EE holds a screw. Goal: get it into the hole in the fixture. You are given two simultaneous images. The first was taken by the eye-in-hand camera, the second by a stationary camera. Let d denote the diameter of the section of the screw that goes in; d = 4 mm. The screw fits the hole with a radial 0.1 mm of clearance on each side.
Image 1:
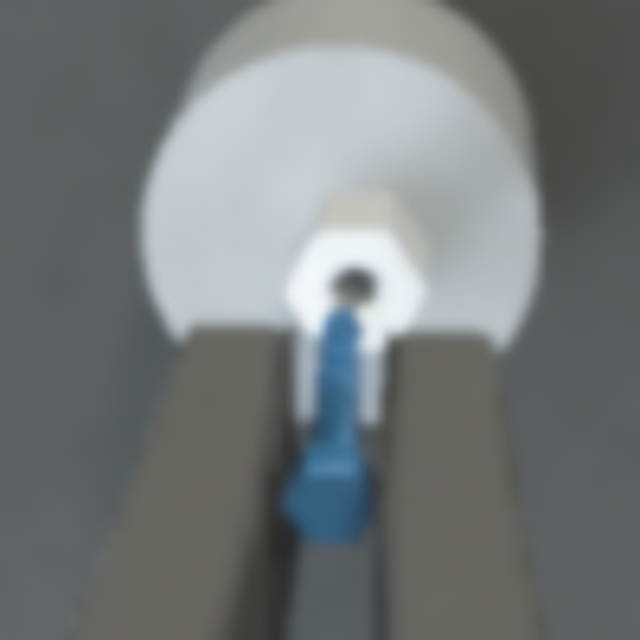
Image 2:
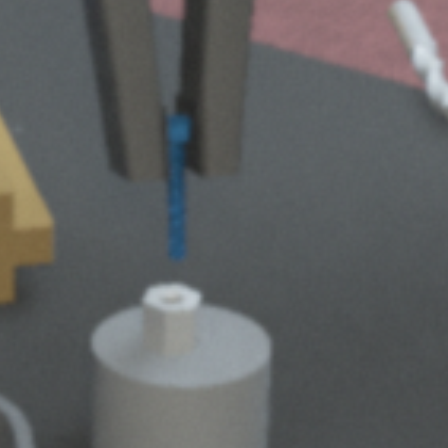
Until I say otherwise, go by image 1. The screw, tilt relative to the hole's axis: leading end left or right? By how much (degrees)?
left, 2°

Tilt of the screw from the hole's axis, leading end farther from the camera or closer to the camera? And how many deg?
0°

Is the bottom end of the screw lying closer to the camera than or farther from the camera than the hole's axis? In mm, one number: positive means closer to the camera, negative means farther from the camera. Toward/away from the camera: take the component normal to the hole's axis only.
1.1

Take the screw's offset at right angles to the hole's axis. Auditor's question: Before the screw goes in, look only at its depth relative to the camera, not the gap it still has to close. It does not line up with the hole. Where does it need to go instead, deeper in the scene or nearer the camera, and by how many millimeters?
Deeper in the scene, 1.1 mm

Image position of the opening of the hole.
(355, 291)

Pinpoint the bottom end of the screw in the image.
(341, 325)

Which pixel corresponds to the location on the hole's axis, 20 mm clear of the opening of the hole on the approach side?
(341, 389)

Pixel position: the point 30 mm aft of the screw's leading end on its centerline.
(332, 497)

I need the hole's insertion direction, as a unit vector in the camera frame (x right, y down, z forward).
[0.05, -0.17, 0.98]

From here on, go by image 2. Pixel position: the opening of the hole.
(171, 297)

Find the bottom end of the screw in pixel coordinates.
(177, 256)

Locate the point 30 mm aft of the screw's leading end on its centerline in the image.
(175, 127)

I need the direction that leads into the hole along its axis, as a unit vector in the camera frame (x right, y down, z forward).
[0.00, 0.92, 0.38]

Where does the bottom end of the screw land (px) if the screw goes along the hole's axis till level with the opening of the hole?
(176, 300)

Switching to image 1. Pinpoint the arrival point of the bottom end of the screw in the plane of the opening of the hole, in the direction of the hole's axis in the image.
(348, 278)

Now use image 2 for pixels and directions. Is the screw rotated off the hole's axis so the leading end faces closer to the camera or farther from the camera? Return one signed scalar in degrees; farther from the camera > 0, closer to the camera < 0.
1
